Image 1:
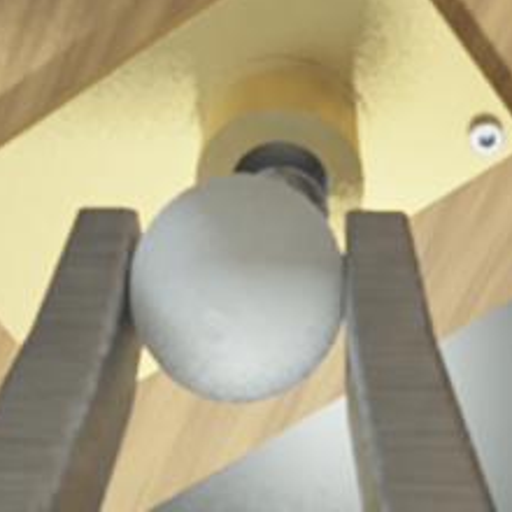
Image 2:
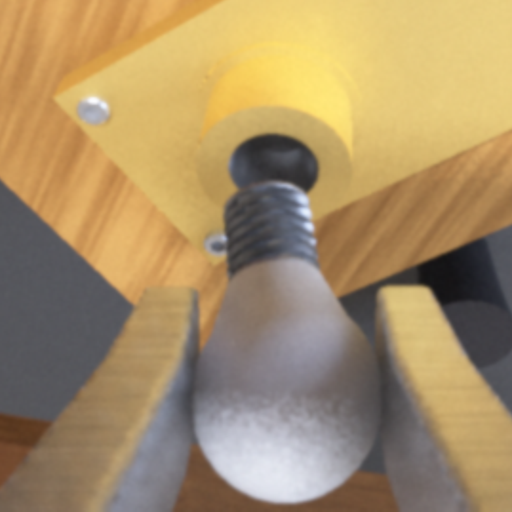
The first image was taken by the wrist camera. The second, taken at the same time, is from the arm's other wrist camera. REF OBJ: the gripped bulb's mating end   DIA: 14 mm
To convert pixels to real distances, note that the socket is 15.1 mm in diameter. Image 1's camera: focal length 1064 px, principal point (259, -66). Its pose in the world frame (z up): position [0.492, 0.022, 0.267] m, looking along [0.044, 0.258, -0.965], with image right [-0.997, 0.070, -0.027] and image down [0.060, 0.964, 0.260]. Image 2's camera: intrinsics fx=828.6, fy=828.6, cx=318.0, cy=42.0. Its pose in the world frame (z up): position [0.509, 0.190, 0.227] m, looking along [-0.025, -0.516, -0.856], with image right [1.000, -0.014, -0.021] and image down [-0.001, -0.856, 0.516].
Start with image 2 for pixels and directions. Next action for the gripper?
Swing the gripped bulb's rear end 11° left and 13° toward the camera, pivoting on its leading end. Move the gripped bulb 0.7 mm right. Then guide it straight in.
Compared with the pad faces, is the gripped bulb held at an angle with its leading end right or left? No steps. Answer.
left
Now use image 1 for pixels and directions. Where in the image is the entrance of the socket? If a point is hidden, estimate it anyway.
(279, 186)
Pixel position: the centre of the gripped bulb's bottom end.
(283, 212)
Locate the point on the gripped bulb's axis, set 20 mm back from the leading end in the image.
(255, 257)
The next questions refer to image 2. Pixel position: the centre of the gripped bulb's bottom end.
(265, 205)
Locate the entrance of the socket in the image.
(273, 169)
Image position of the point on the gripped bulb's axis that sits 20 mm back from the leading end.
(279, 324)
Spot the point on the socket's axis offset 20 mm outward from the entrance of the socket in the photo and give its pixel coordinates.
(264, 258)
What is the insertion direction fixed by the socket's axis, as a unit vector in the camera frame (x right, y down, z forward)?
[0.02, -0.52, 0.86]
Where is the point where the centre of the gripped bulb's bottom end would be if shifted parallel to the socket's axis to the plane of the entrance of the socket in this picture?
(269, 171)
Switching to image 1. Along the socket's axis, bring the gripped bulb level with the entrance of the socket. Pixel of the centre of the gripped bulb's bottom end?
(284, 184)
